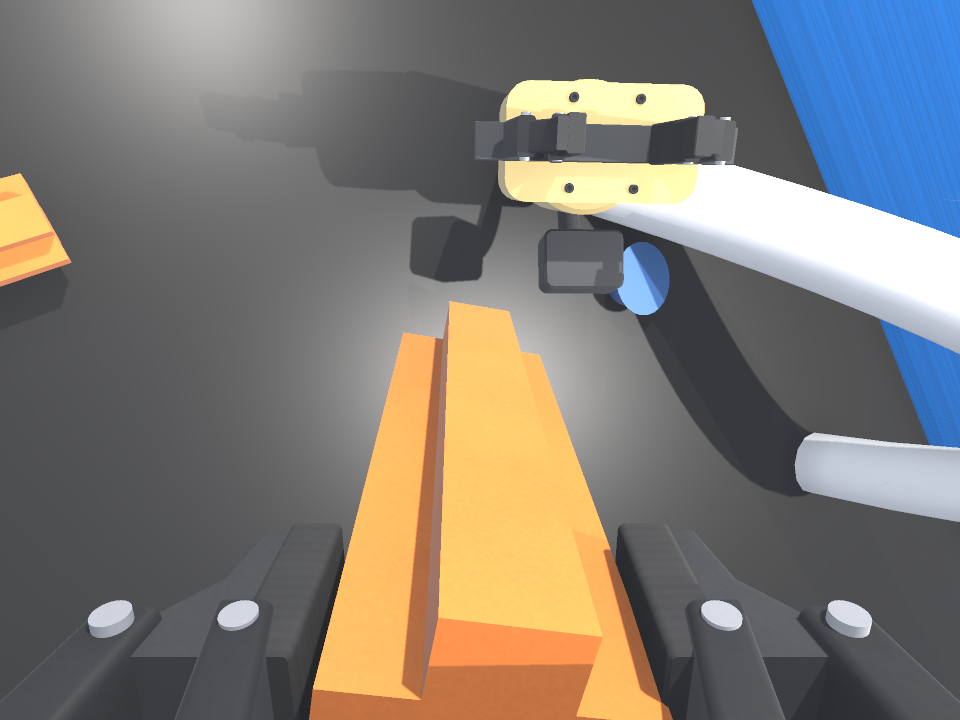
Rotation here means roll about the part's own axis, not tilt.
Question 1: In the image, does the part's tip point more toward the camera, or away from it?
Away
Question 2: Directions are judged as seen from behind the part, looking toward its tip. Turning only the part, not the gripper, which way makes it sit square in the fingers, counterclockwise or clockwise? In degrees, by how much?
11° counterclockwise
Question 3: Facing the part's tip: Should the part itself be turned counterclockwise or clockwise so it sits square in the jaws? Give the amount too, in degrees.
11° clockwise
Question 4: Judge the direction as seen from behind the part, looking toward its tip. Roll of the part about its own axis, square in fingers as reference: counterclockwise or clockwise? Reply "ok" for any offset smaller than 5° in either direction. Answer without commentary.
Clockwise
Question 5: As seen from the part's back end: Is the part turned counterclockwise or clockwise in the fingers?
Clockwise
